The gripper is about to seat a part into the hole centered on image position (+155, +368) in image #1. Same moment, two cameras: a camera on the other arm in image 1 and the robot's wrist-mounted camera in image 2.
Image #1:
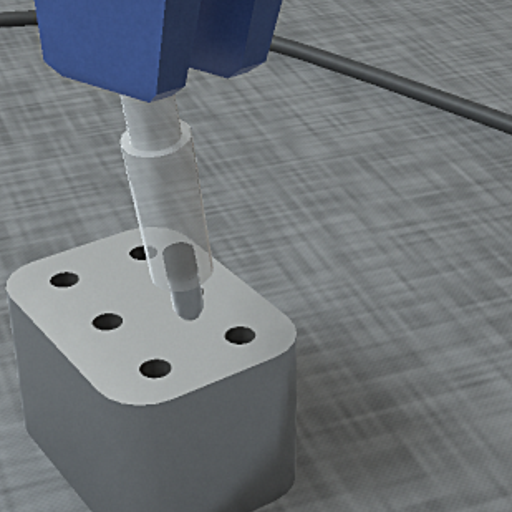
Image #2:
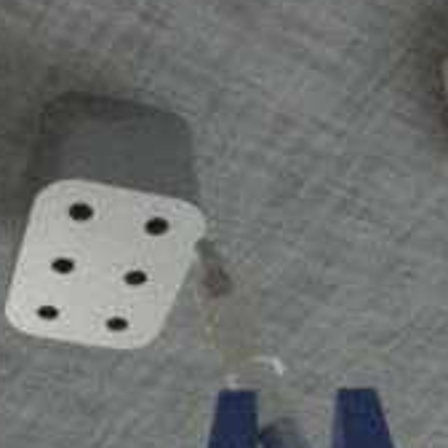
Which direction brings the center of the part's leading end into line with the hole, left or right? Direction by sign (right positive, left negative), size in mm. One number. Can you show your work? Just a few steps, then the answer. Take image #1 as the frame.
Leading end at (190, 314), hole at (155, 368)
Gap along the axis ≈ 17.7 mm
Pushed straight in, it lands at (195, 425)
Its miss has a component of 36.8 px right
Scale that way ≈ 7.34 px/mm
Offset = 36.8 / 7.34 = 5.0 mm
Final answer: -5.0
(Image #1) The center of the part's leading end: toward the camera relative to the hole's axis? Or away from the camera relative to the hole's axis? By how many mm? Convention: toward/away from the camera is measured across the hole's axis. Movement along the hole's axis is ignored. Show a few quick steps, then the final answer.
Image #1: leading end at (190, 314), hole at (155, 368)
Image #2: leading end at (202, 243), hole at (156, 226)
Let g be the gap along the axis, d the offset away from image #1's camera, and s the offset to the right in image #1
s ≈ 5.0 mm
In image #1 it looks 6.4 mm out along the axis: 0.81 g + 0.59 d - 0.01 s = 6.4
In image #2 it looks 6.8 mm across the axis (right is positive): -0.76 d - 0.65 s = 6.8
Solving: g = 17.6 mm, d = -13.2 mm
Final answer: 13.2 mm toward
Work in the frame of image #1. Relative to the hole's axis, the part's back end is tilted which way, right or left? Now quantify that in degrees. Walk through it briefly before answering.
Leading end at (190, 314)
20 mm back along its center line: (165, 184)
If it were straight, that would be at (183, 171)
The difference has a component of 19.5 px left
At about 8.63 px/mm, that's 19.5 / 8.63 = 2.3 mm
Its back end leans asin(2.3 / 20) = 7° that way, so its leading end points right
Final answer: 7 degrees left
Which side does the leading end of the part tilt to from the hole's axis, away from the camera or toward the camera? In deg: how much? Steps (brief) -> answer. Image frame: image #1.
If it were straight, the part would be seen about 56° from end-on
It's seen about 50° from end-on
Its back end leans 56 - 50 = 6° toward the camera, so its leading end points away from the camera
Final answer: 6 degrees away
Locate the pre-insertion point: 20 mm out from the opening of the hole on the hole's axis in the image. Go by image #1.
(147, 246)
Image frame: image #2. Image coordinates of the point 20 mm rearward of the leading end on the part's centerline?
(240, 339)
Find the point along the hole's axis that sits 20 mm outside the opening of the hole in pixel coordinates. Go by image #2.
(165, 309)
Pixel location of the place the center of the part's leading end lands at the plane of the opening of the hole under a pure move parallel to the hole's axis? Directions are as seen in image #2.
(191, 171)
